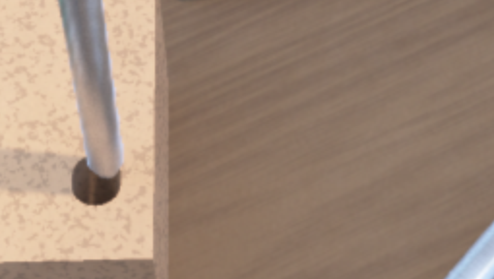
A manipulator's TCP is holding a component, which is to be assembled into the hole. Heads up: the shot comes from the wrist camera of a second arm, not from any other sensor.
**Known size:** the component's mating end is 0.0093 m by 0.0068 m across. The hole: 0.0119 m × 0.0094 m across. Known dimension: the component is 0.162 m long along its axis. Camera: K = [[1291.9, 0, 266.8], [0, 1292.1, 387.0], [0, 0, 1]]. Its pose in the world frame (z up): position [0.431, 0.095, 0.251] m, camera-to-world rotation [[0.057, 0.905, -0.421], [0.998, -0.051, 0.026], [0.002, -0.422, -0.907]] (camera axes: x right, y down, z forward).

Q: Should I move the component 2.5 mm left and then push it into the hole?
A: No. Twist the component 2.2 deg clockwise, as seen from its back end. Then make that move, and guide it straight in.
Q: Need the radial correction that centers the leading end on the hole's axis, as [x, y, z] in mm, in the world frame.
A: [0.1, -2.5, 0.0]
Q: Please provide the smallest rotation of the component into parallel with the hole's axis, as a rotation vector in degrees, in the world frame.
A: [1, 1, 0]
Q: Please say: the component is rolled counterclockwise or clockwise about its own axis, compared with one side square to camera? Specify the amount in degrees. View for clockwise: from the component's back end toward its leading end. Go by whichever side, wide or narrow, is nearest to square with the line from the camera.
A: clockwise, 6.7 deg
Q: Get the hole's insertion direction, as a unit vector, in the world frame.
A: [0.00, 0.00, -1.00]
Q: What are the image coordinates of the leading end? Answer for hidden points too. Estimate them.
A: [107, 166]
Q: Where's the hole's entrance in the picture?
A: [96, 179]
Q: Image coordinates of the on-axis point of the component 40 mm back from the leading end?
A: [83, 21]
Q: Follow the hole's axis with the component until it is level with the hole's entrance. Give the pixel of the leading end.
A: [109, 178]
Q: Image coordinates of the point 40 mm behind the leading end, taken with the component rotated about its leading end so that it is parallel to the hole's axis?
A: [79, 23]
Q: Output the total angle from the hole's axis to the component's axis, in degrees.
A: 1.1 deg
